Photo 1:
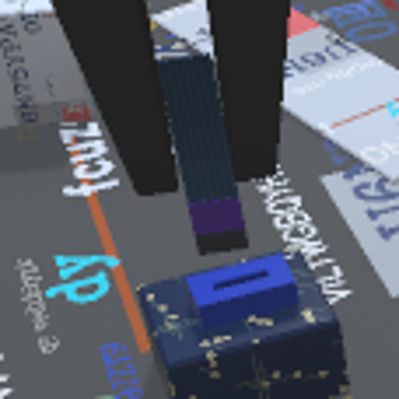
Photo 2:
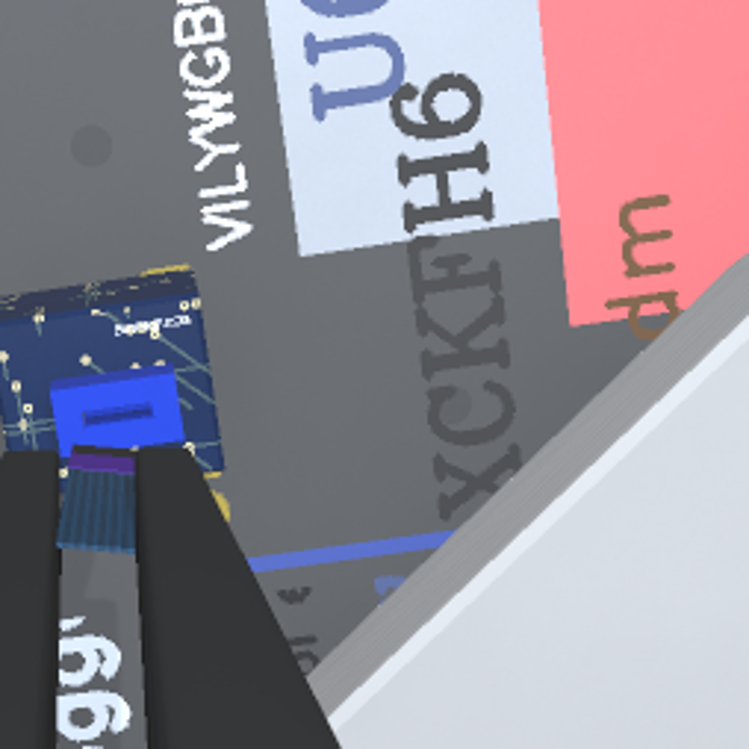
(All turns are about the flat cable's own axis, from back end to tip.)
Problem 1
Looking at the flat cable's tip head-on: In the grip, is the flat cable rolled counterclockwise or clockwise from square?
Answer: Counterclockwise
